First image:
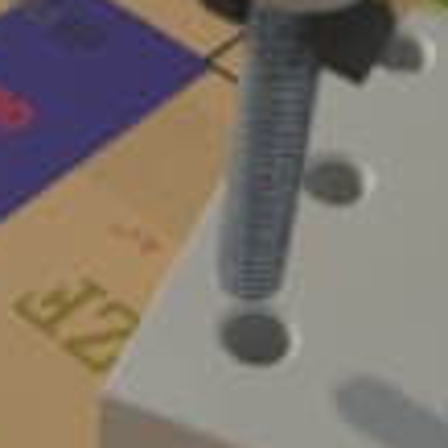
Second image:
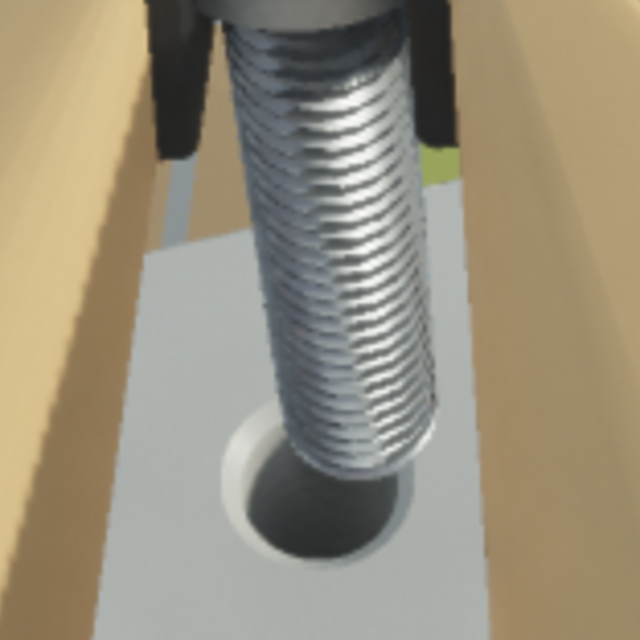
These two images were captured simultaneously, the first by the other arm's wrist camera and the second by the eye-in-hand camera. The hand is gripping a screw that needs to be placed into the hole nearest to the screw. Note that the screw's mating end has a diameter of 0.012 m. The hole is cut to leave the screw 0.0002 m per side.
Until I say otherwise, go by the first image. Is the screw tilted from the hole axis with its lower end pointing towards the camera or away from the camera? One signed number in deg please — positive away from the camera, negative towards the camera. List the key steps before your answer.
Lower end at (248, 277)
50 mm back along its center line: (284, 51)
If it were straight, that would be at (284, 51)
The difference has a component of 0.0 px towards the camera
At about 4.53 px/mm, that's 0.0 / 4.53 = 0.0 mm
Its rear end leans asin(0.0 / 50) = 0° that way
So: 0
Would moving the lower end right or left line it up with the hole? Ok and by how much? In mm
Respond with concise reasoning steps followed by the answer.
Lower end at (248, 277), hole at (258, 333)
Gap along the axis ≈ 11.7 mm
Pushed straight in, it lands at (241, 320)
Its miss has a component of 18.3 px left
Scale that way ≈ 5.67 px/mm
Offset = 18.3 / 5.67 = 3.2 mm
So: Right, 3.2 mm
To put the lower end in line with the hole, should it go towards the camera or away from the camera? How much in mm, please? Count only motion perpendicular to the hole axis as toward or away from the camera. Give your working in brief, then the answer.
The first image: lower end at (248, 277), hole at (258, 333)
The second image: lower end at (359, 411), hole at (317, 477)
Let g be the gap along the axis, d the offset away from the first image's camera, and s the offset to the right in the first image
s ≈ -3.2 mm
In the first image it looks 9.0 mm out along the axis: 0.63 g + 0.78 d + 0.01 s = 9.0
In the second image it looks 4.4 mm out along the axis: 0.45 g - 0.84 d - 0.31 s = 4.4
Solving: g = 11.6 mm, d = 2.2 mm
So: Towards, 2.2 mm
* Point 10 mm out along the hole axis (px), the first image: (264, 297)
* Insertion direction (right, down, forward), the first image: [-0.04, 0.66, 0.75]
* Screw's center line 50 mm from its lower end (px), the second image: (317, 31)
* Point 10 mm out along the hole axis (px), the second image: (309, 416)
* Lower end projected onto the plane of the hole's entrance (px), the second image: (367, 482)
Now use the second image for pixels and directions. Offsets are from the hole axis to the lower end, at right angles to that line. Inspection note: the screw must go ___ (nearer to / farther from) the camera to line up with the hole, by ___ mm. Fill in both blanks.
Farther from, 0.9 mm
